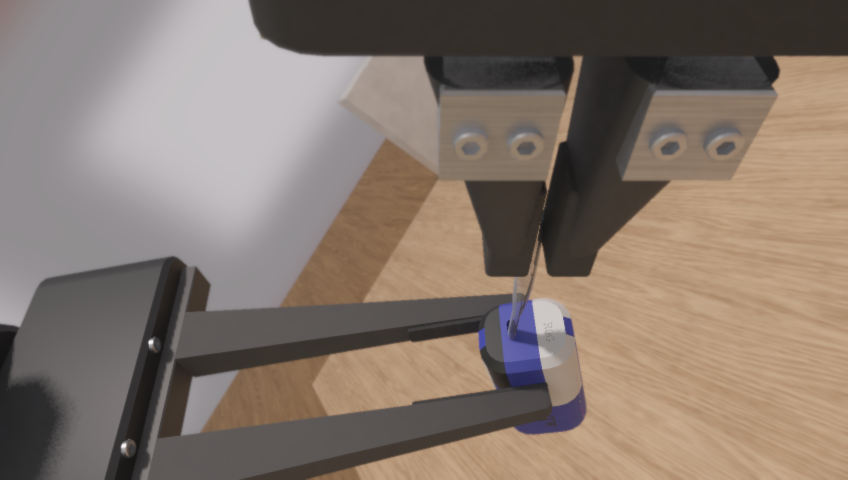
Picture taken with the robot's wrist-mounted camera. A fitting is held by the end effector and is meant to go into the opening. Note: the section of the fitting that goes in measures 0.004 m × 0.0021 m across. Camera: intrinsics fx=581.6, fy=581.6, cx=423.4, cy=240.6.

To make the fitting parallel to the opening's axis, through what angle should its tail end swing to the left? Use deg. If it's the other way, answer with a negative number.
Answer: 16
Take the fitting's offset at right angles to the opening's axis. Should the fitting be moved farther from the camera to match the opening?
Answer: Yes
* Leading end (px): (511, 333)
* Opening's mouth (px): (511, 326)
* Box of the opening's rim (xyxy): [506, 319, 516, 333]
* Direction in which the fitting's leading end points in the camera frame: [0.00, 0.64, 0.77]
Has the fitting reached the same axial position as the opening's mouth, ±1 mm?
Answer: Yes
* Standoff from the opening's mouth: 0.5 mm
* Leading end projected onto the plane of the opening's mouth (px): (511, 334)
